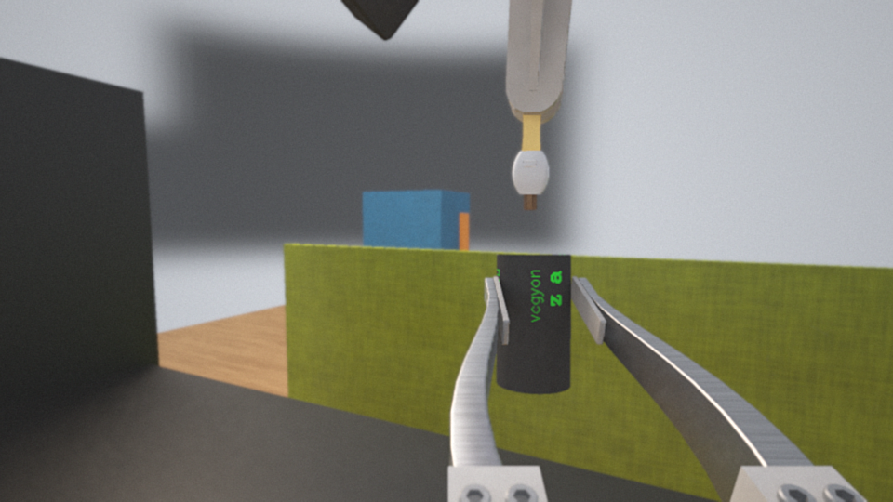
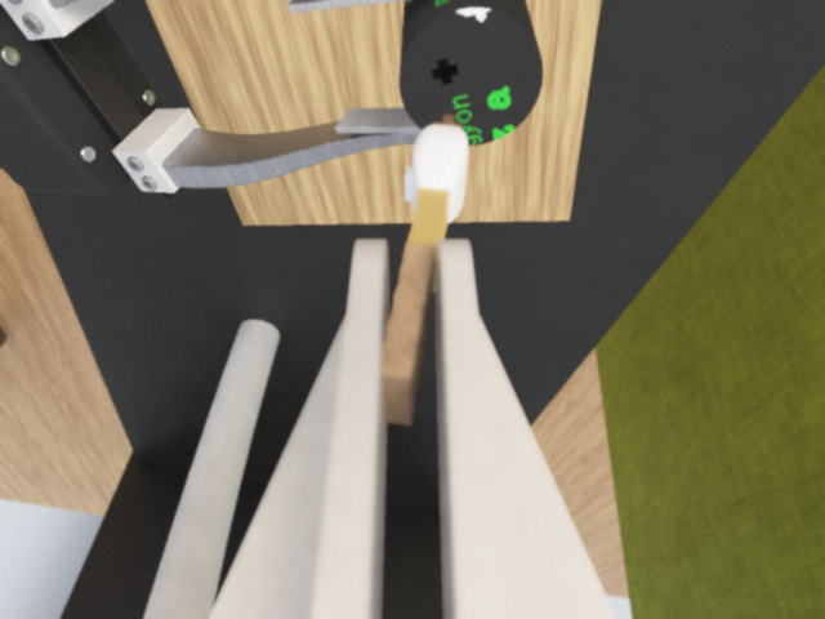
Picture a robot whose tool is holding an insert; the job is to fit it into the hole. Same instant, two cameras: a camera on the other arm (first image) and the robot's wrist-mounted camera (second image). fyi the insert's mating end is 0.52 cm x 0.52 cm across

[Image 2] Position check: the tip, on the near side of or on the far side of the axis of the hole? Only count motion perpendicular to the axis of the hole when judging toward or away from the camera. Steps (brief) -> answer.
Image 2: tip at (448, 126), hole at (444, 72)
Image 1: tip at (530, 209), hole at (526, 254)
Let g be the gap along the axis, d the offset away from image 2's camera, and s the offset to the right in image 2
s ≈ 0.3 mm
In image 2 it looks 9.8 mm out along the axis: 0.45 g + 0.89 d = 9.8
In image 1 it looks 18.6 mm out along the axis: 1.0 g = 18.6
Solving: g = 18.6 mm, d = 1.6 mm
Answer: Far side
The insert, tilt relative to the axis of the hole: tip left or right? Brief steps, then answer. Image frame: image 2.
Tip at (448, 126)
50 mm back along its center line: (409, 327)
If it were straight, that would be at (457, 324)
The difference has a component of 48.2 px left
At about 7.17 px/mm, that's 48.2 / 7.17 = 6.7 mm
Its tail end leans asin(6.7 / 50) = 8° that way, so its tip points right
Answer: Right
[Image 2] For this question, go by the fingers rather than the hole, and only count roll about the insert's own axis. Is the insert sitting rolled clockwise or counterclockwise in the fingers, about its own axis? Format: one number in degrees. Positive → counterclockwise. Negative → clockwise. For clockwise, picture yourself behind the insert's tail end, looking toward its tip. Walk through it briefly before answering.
Across its tip, its midline runs from (435, 125) to (462, 127)
Square in the fingers, that would run from (435, 125) to (462, 127)
So it's rolled about 0°
Answer: 0
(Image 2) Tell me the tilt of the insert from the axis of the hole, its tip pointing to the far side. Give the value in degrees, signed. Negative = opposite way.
-1
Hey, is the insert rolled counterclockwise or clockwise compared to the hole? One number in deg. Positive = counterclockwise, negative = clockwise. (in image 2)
-14
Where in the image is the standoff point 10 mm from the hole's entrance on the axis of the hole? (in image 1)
(526, 230)
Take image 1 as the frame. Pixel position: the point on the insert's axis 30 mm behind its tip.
(531, 135)
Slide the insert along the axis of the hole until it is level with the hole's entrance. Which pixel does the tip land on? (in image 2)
(446, 79)
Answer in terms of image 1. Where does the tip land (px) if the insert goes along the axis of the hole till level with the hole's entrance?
(529, 254)
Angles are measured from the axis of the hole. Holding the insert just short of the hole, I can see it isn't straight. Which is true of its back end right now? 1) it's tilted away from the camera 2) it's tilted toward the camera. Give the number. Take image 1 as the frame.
2
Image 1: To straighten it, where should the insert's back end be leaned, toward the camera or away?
It should be leaned away from the camera.
